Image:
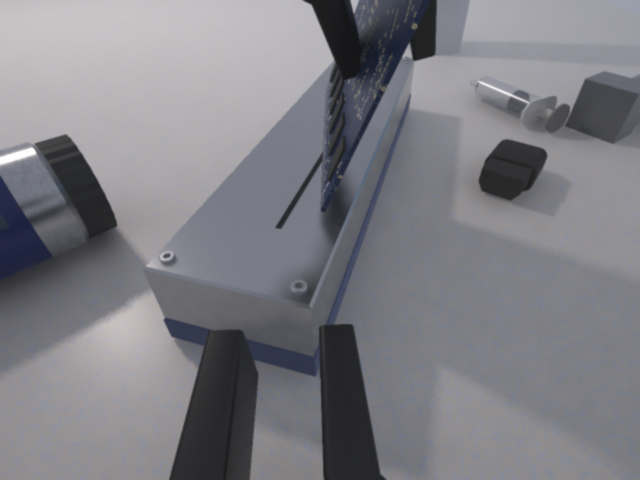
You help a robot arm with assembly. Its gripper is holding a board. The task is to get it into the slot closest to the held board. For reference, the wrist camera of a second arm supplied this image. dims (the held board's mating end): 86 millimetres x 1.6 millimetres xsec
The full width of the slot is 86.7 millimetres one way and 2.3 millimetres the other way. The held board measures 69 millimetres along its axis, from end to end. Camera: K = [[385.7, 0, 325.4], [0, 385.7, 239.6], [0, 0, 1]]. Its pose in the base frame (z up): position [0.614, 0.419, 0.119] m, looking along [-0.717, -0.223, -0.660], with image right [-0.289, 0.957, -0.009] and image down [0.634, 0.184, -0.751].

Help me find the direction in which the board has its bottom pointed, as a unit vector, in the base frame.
[-0.01, -0.37, -0.93]
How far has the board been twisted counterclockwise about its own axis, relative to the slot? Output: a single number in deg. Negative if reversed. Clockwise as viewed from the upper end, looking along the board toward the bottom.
17
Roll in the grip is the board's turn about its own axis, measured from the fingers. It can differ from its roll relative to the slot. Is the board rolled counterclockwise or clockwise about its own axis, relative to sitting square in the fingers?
Counterclockwise
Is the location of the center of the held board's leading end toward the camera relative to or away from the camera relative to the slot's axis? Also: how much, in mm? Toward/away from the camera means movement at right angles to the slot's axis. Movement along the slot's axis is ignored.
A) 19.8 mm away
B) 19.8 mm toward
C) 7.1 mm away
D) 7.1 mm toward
C
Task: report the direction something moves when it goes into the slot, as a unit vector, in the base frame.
[0.00, 0.00, -1.00]
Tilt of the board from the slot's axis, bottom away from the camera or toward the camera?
Away
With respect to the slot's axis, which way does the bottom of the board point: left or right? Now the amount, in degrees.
Left, 20°
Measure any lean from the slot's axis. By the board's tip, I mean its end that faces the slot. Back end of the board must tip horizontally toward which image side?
Left
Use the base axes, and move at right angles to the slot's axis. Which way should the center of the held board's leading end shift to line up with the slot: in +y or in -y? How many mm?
-y, 1.1 mm
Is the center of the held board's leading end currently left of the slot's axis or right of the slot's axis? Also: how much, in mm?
Right, 3.5 mm
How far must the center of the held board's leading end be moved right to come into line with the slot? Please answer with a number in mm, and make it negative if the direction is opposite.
-3.5
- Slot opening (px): (317, 165)
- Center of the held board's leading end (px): (324, 140)
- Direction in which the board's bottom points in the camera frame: [-0.34, 0.62, 0.71]
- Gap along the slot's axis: 7.4 mm
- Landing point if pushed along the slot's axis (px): (325, 156)
